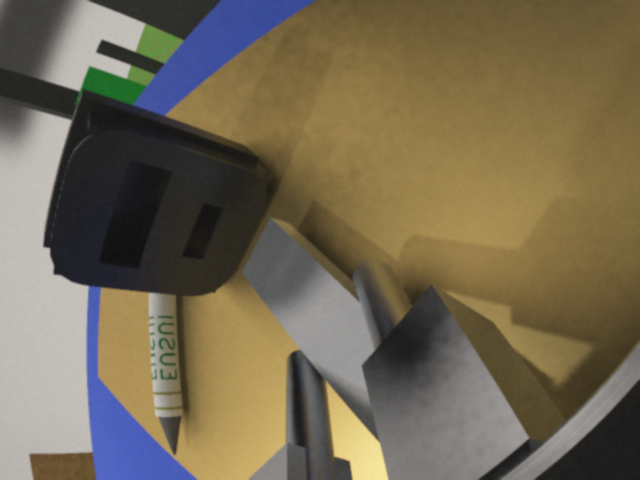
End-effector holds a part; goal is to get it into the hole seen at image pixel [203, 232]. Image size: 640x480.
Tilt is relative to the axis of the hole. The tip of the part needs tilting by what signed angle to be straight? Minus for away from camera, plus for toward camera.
+2°

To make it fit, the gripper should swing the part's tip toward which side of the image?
Right

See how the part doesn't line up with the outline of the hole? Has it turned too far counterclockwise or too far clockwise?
clockwise

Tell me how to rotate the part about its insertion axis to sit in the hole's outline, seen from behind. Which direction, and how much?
Counterclockwise, 3 degrees

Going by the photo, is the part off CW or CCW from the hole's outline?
It's off 3° CW.

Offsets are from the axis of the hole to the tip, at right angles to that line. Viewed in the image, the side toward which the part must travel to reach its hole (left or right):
Left

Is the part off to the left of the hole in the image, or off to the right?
It's off to the right.
